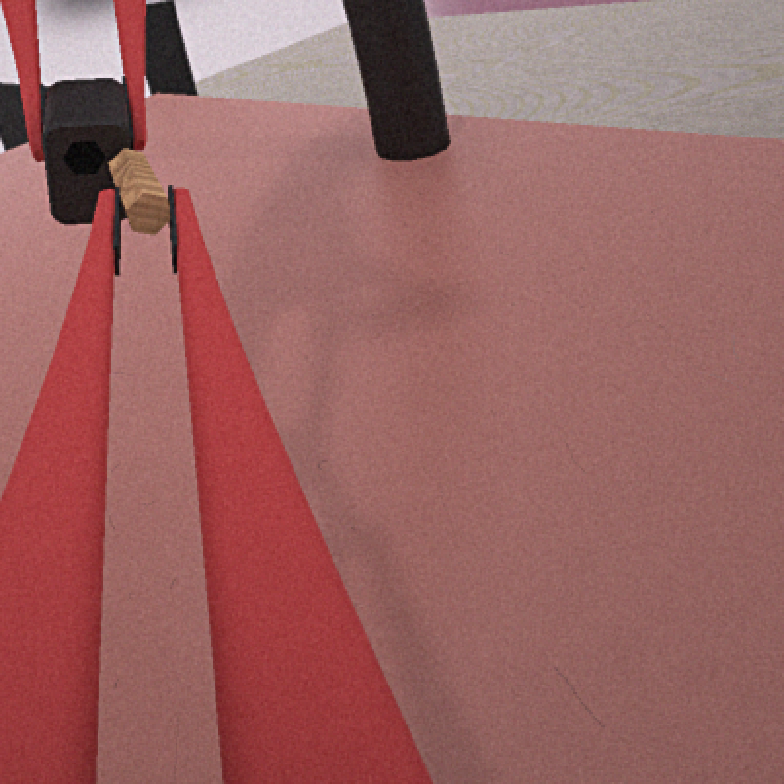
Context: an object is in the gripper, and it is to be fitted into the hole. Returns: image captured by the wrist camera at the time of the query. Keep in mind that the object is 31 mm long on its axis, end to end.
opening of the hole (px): [84, 158]
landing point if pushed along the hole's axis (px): [128, 165]
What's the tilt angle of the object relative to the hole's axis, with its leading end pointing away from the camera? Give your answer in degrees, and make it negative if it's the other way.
+9
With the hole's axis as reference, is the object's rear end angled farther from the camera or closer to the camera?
closer
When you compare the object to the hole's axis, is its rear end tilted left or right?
right
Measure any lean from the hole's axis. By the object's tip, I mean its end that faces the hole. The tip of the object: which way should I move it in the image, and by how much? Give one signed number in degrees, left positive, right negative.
-6°
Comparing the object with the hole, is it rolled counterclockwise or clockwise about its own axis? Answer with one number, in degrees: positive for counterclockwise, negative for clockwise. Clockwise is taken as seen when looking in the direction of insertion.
-19
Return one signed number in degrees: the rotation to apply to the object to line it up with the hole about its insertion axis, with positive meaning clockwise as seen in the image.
-19
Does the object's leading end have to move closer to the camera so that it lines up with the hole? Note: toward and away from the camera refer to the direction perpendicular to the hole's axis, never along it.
yes
